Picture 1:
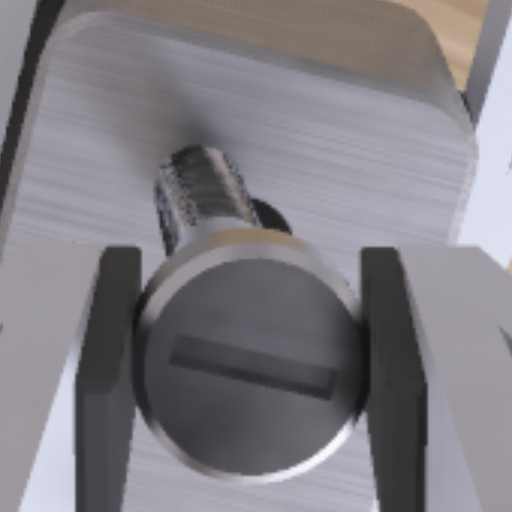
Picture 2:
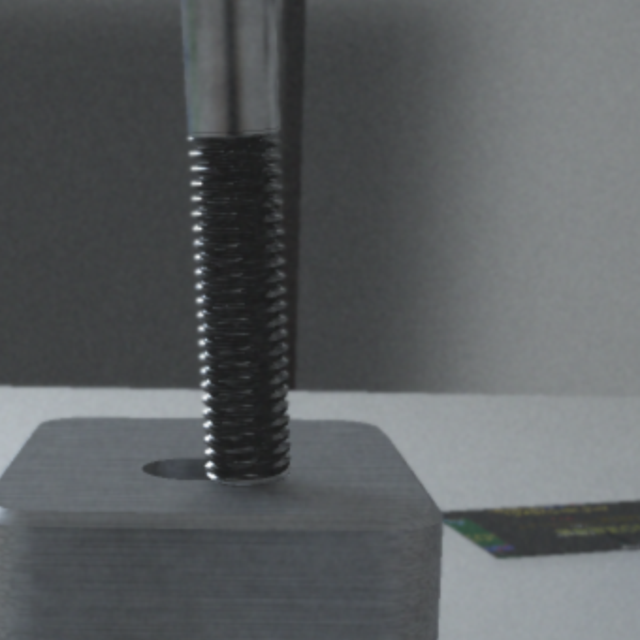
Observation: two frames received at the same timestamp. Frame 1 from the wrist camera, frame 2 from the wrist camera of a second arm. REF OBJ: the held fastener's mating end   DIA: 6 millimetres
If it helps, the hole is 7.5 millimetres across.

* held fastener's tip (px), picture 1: (197, 187)
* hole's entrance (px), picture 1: (239, 249)
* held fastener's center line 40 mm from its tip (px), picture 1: (249, 352)
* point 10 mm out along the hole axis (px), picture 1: (238, 300)
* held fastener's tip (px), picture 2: (248, 473)
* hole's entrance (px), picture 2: (194, 468)
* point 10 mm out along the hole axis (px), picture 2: (195, 328)
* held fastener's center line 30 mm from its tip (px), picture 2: (228, 13)
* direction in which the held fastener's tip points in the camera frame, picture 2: [0.06, 0.96, 0.29]
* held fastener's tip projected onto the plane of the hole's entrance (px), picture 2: (248, 480)
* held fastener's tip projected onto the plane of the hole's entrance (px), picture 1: (198, 185)
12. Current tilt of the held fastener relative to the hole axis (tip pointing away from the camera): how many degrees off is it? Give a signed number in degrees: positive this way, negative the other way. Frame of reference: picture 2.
6
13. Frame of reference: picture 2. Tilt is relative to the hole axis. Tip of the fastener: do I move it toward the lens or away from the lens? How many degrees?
Toward the lens, 6°
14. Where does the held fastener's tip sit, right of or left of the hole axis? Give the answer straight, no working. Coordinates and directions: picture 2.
right
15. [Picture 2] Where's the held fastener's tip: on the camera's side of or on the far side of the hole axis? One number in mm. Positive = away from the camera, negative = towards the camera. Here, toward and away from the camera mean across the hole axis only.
-3.6
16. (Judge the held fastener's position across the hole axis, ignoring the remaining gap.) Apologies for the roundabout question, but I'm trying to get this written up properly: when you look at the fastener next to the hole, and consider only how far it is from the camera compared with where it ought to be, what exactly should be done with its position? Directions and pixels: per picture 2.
Move it farther from the camera
